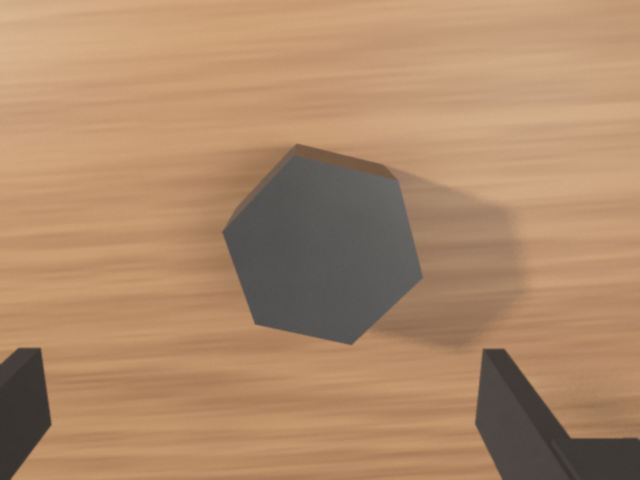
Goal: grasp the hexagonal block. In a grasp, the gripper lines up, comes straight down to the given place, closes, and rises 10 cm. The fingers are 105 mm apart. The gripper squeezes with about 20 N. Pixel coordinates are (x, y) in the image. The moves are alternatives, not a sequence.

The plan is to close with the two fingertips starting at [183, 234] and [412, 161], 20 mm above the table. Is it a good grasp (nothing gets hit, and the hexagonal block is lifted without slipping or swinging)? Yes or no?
Yes

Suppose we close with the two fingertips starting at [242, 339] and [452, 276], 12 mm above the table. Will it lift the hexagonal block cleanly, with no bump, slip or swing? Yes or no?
No

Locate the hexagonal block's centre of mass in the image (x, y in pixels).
[322, 240]
